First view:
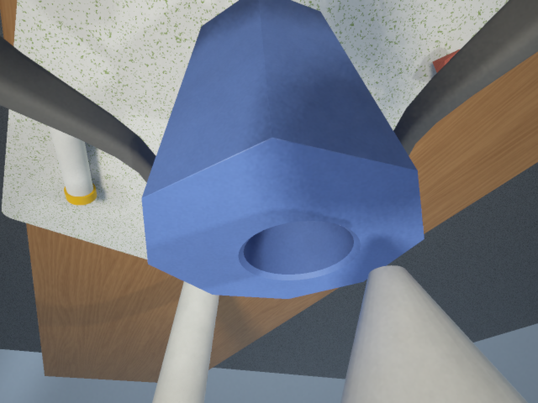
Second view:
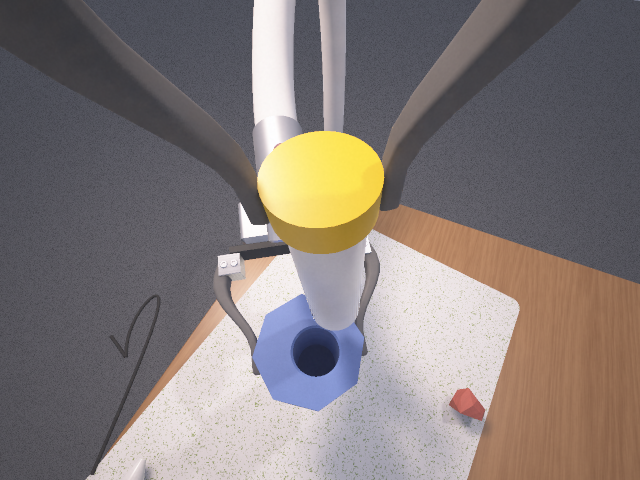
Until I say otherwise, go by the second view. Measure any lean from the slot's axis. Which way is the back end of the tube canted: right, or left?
It's canted left.
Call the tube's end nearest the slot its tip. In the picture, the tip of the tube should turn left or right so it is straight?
left
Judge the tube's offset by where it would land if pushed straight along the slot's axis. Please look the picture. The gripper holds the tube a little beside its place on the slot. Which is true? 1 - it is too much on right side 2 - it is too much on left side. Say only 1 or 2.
1
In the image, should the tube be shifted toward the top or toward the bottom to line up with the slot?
Toward the bottom
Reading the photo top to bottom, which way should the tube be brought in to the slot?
Toward the bottom
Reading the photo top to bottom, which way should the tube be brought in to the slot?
Toward the bottom
